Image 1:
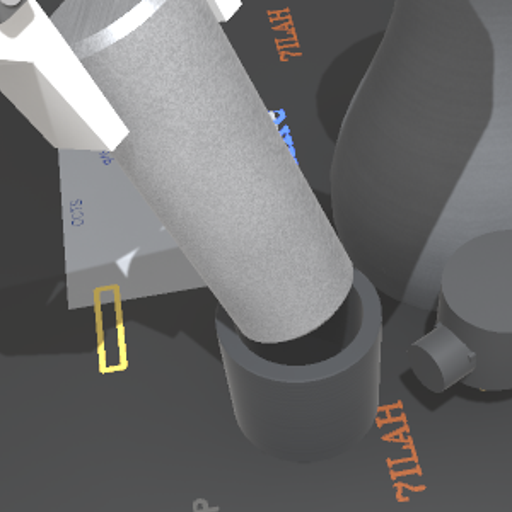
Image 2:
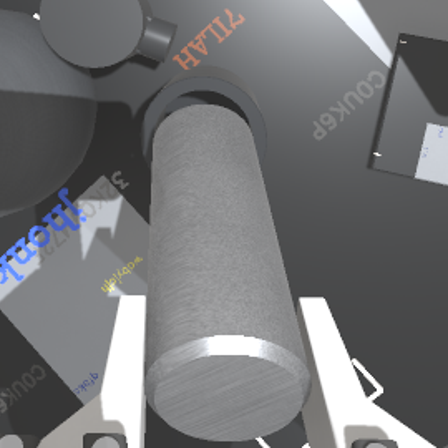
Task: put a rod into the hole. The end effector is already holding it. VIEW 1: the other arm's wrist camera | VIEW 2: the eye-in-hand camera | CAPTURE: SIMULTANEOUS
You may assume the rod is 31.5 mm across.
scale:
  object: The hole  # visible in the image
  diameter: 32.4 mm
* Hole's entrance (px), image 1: (298, 312)
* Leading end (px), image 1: (297, 298)
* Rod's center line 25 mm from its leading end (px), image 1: (247, 221)
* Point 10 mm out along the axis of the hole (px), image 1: (296, 286)
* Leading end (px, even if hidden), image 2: (202, 142)
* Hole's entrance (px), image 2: (202, 139)
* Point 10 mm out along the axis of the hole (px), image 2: (201, 146)
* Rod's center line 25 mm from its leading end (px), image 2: (208, 197)
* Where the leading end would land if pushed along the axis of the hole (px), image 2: (203, 138)
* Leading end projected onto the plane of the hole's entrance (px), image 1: (298, 313)
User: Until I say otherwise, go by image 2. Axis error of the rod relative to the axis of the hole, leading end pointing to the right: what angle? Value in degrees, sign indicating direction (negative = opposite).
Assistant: -6
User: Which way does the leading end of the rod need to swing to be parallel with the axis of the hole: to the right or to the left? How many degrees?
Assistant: Right, 6°
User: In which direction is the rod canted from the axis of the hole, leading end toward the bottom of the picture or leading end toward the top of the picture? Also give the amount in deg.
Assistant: Up, 24°
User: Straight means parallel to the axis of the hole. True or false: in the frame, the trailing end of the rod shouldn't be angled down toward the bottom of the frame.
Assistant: True
